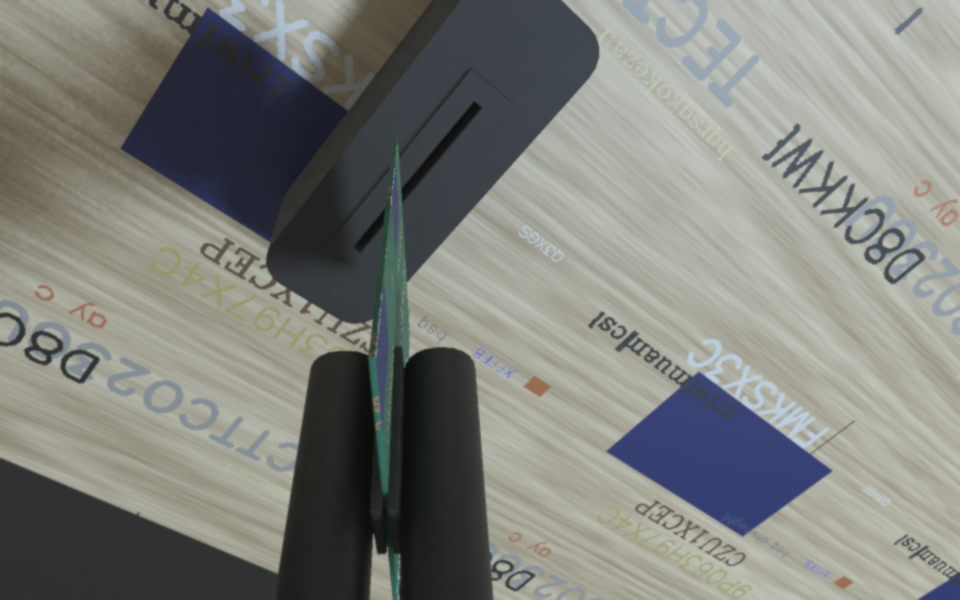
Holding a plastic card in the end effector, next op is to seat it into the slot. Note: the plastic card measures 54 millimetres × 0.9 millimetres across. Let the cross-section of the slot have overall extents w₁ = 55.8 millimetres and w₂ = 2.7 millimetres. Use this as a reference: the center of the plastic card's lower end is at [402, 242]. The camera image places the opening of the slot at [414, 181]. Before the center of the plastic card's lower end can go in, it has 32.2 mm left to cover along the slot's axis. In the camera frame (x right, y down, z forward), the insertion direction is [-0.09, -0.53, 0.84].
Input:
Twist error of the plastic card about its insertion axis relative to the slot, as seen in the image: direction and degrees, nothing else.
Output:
counterclockwise 41°
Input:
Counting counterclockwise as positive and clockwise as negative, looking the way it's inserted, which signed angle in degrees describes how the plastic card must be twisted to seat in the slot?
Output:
-41°
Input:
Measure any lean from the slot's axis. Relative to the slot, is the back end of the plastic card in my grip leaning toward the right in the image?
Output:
No
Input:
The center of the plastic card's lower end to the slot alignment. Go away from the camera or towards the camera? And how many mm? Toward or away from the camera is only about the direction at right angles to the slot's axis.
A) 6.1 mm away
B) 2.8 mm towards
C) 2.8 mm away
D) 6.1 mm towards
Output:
B
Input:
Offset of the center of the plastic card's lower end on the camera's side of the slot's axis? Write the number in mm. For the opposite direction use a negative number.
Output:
-2.8
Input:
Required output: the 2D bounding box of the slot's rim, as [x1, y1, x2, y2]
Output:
[352, 101, 481, 252]
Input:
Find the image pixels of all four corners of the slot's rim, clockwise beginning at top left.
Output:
[474, 101], [481, 107], [360, 252], [352, 247]
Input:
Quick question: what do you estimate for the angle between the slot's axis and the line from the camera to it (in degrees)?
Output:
22
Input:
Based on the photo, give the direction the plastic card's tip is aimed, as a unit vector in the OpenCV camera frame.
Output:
[-0.05, -0.53, 0.85]
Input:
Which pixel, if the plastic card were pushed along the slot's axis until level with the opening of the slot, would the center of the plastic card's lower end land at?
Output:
[401, 190]
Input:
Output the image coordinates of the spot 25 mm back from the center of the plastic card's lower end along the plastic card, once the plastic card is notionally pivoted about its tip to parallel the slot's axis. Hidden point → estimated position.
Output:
[403, 293]
